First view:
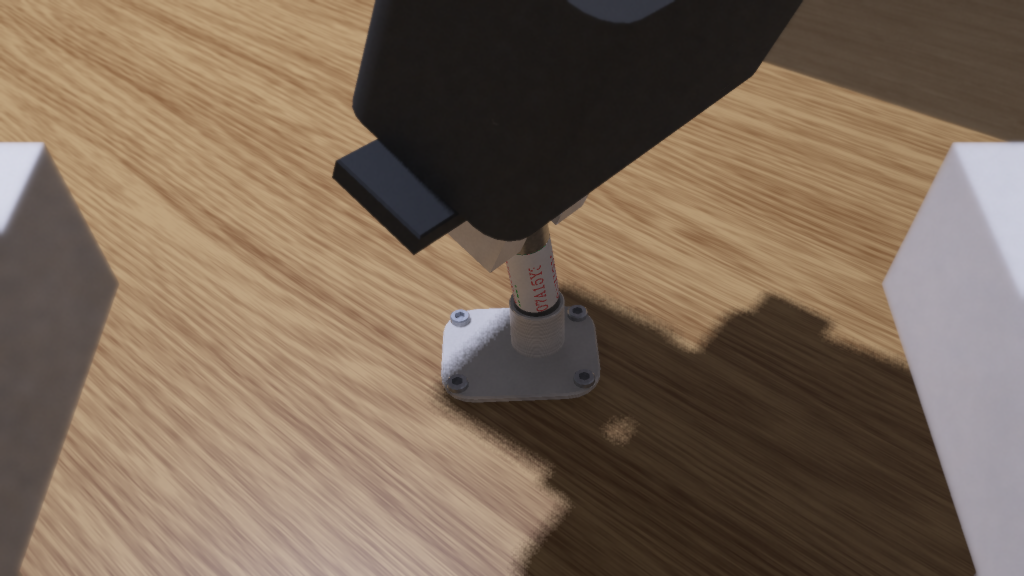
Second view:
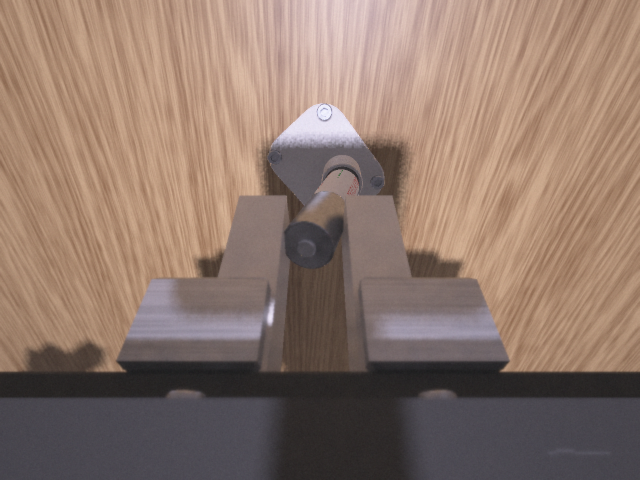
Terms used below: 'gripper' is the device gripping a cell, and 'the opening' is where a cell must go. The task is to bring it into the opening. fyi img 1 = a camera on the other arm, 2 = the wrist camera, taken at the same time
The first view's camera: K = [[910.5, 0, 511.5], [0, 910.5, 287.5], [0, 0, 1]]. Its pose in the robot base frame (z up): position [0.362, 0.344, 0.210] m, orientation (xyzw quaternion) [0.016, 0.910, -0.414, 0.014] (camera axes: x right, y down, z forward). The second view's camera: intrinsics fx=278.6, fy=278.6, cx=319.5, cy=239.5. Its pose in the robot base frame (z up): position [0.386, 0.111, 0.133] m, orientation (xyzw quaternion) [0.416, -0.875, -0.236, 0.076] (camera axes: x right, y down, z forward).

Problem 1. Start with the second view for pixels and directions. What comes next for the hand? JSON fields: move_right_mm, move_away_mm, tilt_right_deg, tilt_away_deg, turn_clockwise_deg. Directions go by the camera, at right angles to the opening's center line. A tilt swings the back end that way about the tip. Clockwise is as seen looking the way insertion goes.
{"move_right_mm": 0.1, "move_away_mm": -0.1, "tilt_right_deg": 11, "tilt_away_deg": 0, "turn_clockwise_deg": 0}
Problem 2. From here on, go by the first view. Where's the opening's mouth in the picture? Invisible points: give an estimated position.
(536, 300)
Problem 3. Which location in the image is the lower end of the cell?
(536, 295)
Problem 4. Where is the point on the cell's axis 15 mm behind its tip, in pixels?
(530, 263)
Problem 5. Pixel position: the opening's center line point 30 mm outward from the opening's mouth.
(534, 224)
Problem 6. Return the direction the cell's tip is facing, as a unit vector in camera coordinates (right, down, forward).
[0.14, 0.64, 0.76]
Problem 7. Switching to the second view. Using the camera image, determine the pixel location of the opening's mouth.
(341, 184)
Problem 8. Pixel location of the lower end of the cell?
(341, 186)
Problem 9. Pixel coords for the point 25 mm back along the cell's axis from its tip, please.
(328, 209)
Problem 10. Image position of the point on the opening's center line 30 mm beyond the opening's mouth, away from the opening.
(342, 212)
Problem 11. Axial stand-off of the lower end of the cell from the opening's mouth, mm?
2.4 mm
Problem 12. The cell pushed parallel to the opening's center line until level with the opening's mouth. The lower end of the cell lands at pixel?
(341, 184)
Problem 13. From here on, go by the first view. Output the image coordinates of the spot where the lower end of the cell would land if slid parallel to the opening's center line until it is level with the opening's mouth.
(536, 300)
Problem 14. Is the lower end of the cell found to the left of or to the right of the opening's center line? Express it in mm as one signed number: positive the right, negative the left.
0.0
